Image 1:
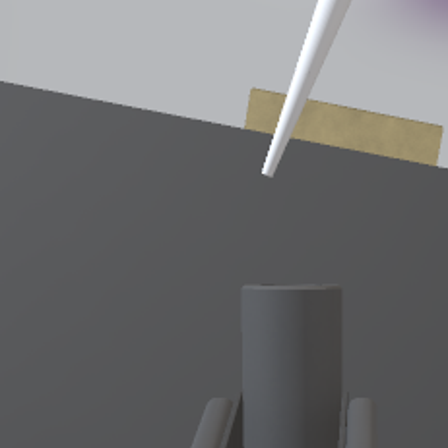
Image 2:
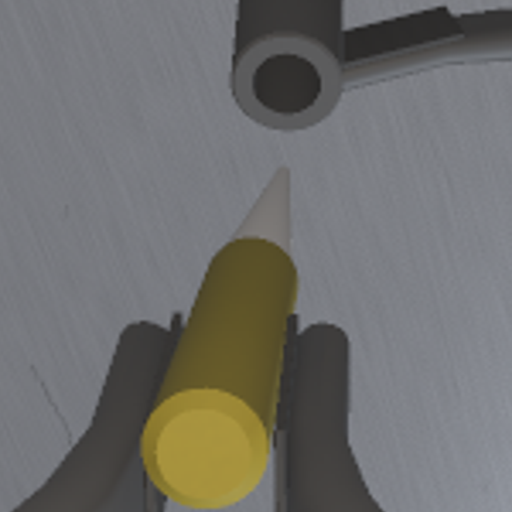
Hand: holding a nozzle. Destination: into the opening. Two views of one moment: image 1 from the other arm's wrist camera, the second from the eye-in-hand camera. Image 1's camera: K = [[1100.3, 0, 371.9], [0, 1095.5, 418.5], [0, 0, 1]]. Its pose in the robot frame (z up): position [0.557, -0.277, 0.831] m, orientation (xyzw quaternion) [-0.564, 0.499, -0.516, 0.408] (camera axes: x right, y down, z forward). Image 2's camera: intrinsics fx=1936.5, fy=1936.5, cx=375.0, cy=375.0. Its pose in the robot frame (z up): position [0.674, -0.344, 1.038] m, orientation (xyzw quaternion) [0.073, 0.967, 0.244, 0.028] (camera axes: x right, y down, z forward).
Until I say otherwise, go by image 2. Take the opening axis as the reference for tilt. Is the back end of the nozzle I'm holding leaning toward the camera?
Yes.

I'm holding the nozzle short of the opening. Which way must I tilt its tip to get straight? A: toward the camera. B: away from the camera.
A

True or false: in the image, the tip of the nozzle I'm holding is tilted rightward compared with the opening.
True

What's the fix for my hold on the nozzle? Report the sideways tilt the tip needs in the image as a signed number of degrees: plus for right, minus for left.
-2°

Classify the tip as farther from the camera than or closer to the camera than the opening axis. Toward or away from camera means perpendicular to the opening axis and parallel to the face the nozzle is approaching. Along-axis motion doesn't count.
Farther

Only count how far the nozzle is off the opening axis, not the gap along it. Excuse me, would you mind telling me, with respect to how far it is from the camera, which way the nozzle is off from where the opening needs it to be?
Too far from the camera
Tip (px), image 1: (266, 175)
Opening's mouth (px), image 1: (291, 285)
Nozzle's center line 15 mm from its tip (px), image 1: (310, 62)
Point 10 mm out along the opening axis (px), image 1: (291, 206)
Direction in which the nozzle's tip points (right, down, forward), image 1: [-0.38, 0.91, 0.17]
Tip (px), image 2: (283, 172)
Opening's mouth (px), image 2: (286, 84)
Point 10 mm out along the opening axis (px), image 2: (284, 129)
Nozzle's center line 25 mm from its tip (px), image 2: (271, 215)
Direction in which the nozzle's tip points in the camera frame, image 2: [0.00, -0.27, 0.96]
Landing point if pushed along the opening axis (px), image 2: (286, 107)
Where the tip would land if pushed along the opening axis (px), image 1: (268, 285)
